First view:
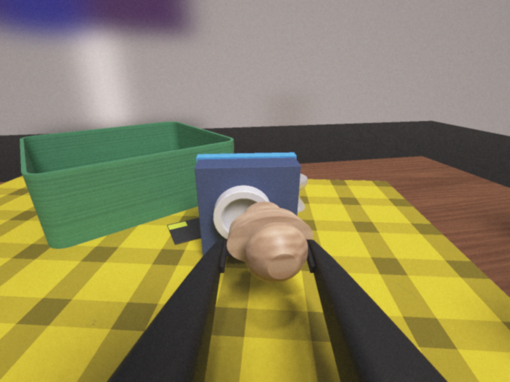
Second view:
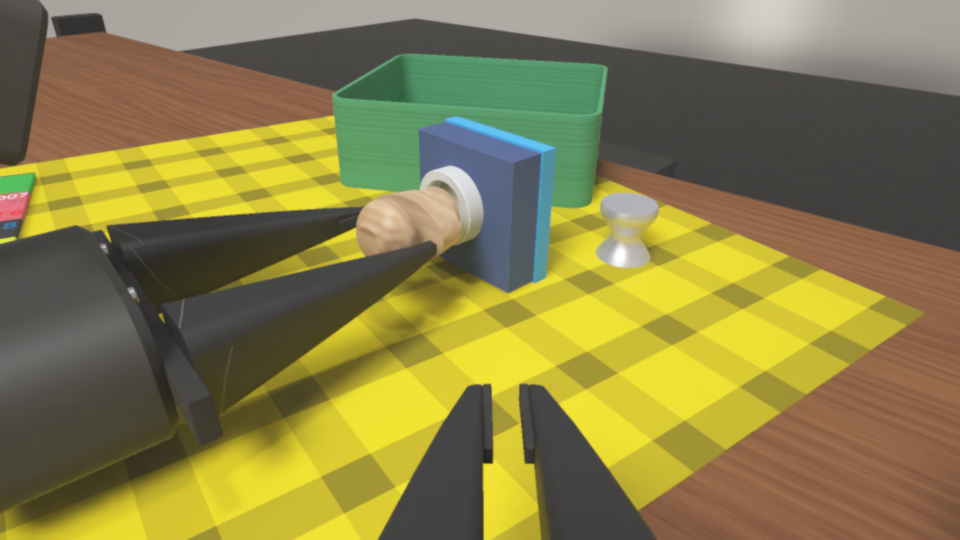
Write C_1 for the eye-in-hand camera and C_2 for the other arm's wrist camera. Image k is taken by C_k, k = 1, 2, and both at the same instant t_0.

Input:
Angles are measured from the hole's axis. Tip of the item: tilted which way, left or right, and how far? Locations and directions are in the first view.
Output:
6.6° to the left
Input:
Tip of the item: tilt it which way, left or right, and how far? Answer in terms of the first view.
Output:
6.6° to the right
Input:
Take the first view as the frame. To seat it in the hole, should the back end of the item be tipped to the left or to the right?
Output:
left
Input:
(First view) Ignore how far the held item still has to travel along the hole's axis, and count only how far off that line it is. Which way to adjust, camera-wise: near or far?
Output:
Far.
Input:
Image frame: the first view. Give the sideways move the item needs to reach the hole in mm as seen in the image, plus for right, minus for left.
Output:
-10 mm
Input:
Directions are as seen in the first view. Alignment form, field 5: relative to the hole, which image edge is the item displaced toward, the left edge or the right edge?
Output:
Right edge
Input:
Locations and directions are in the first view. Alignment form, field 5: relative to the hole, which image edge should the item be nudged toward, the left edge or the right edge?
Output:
Left edge
